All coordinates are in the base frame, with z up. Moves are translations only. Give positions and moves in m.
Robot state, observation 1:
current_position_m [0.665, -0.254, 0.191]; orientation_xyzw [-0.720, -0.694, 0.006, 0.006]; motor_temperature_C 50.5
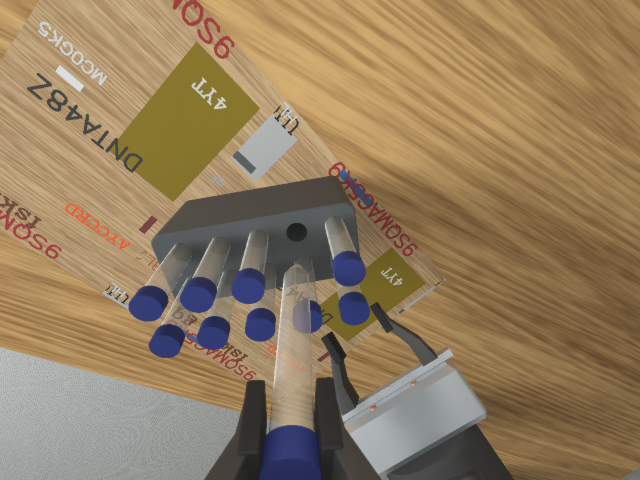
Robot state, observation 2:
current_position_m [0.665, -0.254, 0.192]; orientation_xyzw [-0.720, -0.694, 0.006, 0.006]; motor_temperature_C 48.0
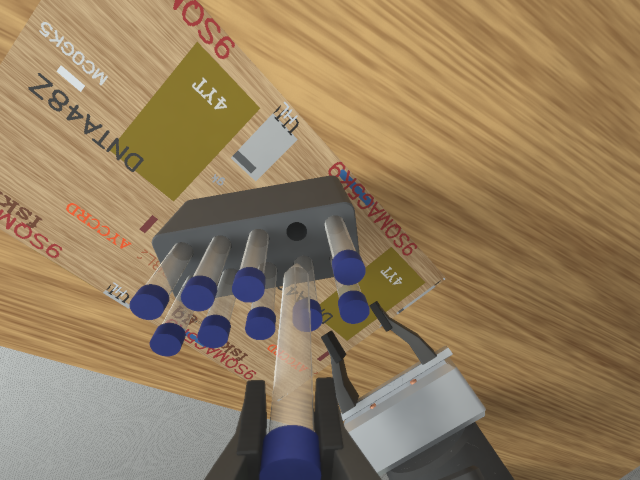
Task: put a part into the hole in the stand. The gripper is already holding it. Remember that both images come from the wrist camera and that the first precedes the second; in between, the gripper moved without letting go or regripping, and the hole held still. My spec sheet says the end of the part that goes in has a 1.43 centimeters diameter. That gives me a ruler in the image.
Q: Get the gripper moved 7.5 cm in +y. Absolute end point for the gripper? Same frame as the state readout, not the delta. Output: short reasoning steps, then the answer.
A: Now at [0.665, -0.254, 0.192]
Move by [0.000, 0.075, 0.000]
x: 0.665 + 0.000 = 0.665
y: -0.254 + 0.075 = -0.179
z: 0.192 + 0.000 = 0.192
Answer: [0.665, -0.179, 0.192]
